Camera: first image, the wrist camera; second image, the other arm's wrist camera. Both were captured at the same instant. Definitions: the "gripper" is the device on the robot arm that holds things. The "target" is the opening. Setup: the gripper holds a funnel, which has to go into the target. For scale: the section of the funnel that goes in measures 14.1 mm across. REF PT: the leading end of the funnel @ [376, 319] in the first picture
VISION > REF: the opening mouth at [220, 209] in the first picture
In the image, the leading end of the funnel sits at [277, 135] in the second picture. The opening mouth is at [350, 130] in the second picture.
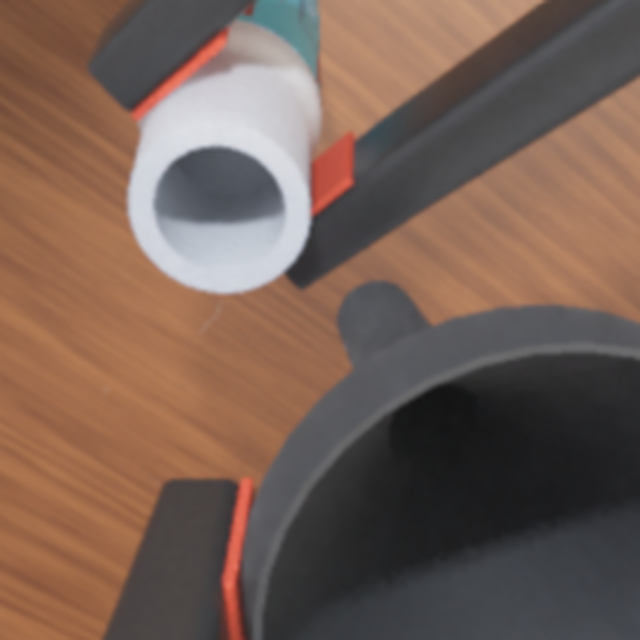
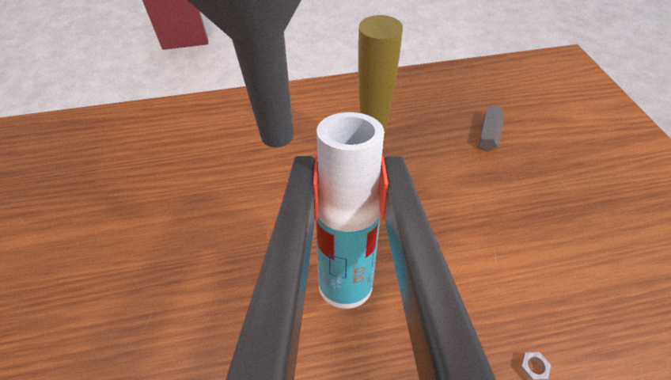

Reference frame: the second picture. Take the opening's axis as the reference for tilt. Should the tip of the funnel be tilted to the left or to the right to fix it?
The tip should be tilted to the left.
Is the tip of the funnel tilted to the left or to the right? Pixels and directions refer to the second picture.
The tip is tilted to the right.
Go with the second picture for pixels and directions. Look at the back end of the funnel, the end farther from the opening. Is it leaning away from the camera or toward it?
Toward it
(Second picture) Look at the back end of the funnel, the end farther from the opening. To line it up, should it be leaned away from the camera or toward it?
Away
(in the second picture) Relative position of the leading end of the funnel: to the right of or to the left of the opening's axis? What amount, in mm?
left, 25 mm
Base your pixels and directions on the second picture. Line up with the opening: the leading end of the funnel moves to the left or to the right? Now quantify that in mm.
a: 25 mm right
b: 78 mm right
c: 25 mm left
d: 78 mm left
a
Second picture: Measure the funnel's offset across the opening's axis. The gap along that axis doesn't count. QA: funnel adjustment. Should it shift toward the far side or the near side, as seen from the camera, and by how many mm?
Far side, 4 mm
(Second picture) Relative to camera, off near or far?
Near
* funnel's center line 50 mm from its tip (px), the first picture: [461, 472]
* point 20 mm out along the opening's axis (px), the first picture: [212, 273]
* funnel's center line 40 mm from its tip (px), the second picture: [256, 27]
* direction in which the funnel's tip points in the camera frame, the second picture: [0.02, 0.61, 0.80]
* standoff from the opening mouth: 2 mm
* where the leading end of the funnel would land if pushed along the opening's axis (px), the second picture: [277, 139]
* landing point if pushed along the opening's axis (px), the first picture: [376, 313]
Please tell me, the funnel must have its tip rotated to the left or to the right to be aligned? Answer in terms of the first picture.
To the right.
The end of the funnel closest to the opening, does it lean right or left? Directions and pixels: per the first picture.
It leans left.
